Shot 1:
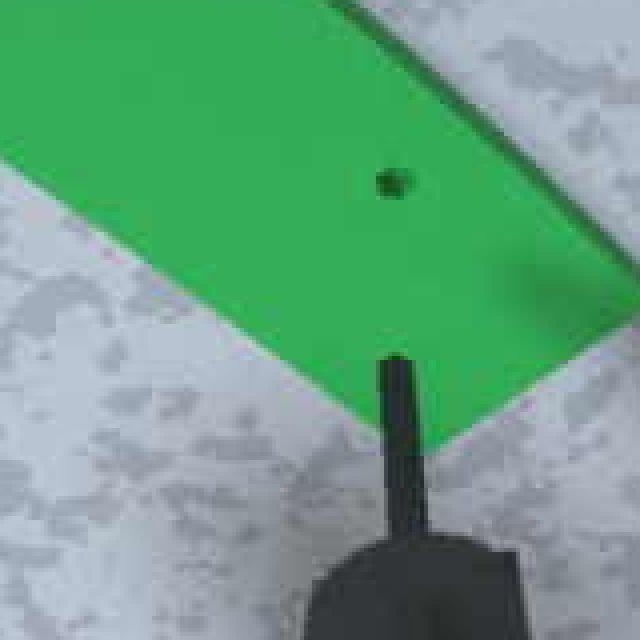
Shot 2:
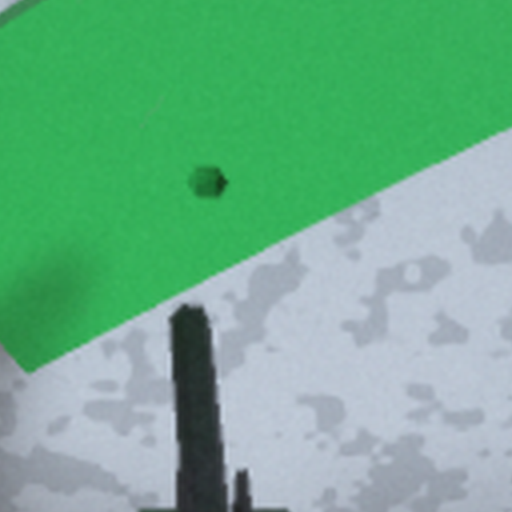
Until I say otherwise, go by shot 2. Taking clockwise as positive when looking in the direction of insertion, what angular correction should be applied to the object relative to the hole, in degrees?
-11°

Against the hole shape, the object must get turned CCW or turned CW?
CCW

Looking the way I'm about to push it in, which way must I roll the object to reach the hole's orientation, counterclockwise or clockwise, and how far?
Counterclockwise, 11°.

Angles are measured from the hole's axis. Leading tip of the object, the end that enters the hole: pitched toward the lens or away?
Toward the lens

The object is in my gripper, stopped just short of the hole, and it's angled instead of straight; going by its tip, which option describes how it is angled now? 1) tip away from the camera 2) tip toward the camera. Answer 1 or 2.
2

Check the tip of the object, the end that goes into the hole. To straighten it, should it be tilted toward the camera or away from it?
Away from it

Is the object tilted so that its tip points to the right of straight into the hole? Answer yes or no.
no

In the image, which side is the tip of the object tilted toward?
Left

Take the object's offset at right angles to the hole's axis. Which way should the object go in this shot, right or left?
It should go right.

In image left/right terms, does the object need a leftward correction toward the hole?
No
